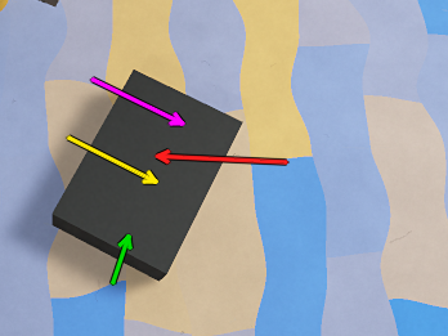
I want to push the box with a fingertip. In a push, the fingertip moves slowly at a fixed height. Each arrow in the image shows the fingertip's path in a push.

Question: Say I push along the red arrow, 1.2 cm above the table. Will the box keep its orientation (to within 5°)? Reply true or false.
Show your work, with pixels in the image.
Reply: The push goes from (285, 162) to (157, 156).
In the image, it goes mostly left.
The center of mass is at (146, 174).
The push's line passes above the center of mass.
Pushing left, above the center of mass, turns it counterclockwise.
Answer: false
